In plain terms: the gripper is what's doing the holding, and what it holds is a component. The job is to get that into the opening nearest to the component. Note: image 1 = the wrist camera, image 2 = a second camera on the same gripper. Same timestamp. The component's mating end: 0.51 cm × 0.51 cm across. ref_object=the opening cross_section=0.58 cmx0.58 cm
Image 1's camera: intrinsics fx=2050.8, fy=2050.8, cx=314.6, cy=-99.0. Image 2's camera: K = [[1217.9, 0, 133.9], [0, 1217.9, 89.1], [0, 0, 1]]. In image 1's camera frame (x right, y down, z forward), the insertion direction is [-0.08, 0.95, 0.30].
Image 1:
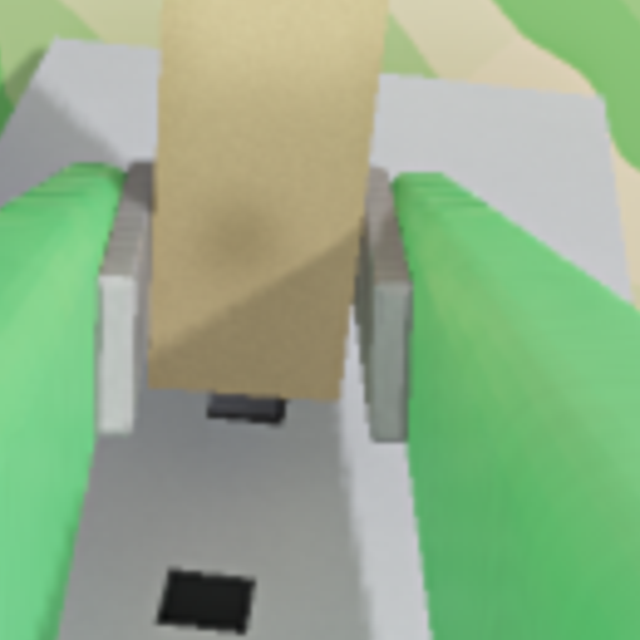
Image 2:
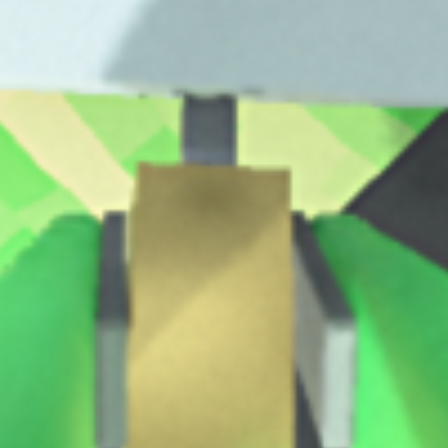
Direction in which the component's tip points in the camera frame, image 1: [-0.07, 0.80, 0.59]
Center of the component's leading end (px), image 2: (207, 104)
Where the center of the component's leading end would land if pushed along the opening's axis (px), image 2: (208, 94)
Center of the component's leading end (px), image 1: (244, 389)
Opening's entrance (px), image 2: (204, 94)
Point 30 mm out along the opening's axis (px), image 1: (279, 28)
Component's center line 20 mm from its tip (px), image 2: (204, 315)
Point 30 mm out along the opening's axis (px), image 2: (189, 411)
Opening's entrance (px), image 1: (248, 401)
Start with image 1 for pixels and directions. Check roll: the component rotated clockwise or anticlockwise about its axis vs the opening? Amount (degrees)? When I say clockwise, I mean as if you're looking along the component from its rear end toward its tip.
Unclear from this view: probably between 20 degrees clockwise and 12 degrees anticlockwise. I'd look again from closer, or from another side.
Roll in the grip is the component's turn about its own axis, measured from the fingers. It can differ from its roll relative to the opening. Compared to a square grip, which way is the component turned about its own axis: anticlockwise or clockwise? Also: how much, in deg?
Can't tell exactly from this view: somewhere between 29 degrees clockwise and 3 degrees anticlockwise. I'd look again from closer, or from another side.
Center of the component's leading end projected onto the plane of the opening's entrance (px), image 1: (243, 400)
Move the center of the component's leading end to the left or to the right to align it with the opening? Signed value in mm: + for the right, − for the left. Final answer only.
0
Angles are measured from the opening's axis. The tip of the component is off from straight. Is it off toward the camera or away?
away
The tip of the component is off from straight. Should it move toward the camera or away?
toward
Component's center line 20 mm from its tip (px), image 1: (259, 198)
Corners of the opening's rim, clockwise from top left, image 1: (215, 376), (290, 385), (282, 426), (205, 417)
